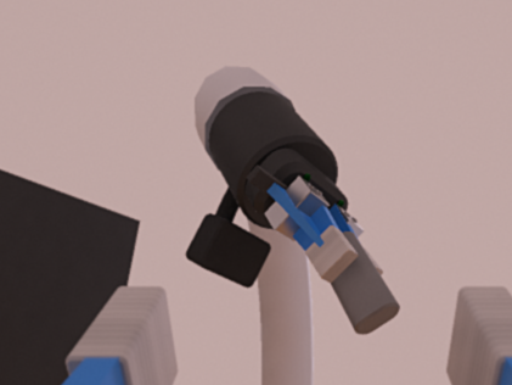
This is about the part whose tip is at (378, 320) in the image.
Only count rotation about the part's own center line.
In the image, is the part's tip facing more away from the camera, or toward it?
toward
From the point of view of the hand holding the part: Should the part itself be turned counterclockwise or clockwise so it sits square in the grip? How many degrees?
clockwise, 11.1 degrees
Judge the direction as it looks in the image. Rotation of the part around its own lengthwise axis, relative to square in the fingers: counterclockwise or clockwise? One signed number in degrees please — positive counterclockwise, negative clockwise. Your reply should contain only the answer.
-11.1
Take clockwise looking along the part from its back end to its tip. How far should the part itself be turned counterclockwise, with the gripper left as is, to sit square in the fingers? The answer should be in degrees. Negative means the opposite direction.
-11.1
